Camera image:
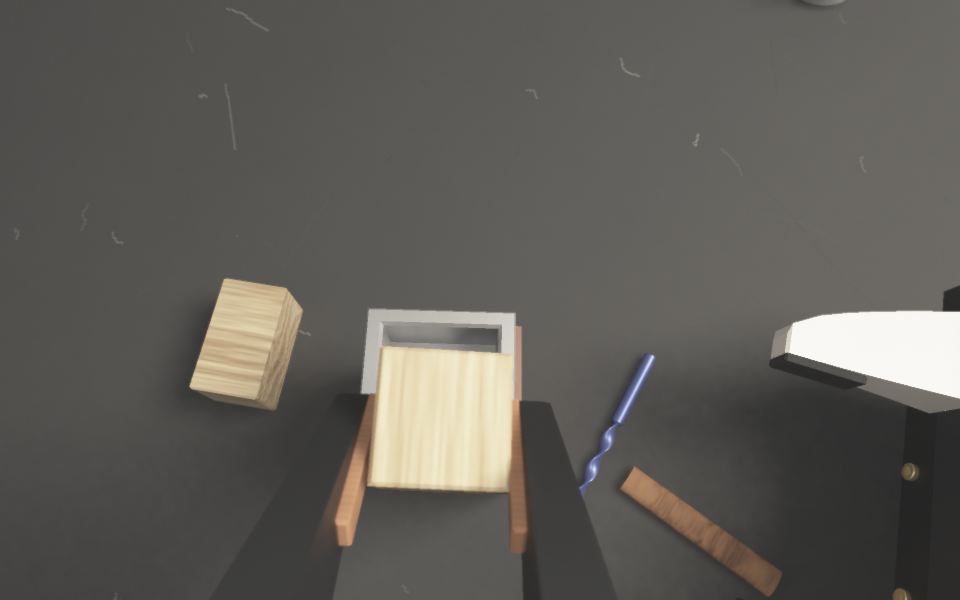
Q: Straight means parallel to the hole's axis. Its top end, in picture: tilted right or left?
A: right
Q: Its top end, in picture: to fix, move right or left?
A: left
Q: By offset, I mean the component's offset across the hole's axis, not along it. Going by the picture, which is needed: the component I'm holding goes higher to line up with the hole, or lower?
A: higher
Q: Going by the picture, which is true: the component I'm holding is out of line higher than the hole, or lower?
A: lower
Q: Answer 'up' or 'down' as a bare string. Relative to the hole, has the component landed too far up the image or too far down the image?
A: down
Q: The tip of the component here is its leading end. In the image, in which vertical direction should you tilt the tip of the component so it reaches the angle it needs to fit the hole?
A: Down
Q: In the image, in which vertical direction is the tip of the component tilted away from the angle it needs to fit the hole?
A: Up
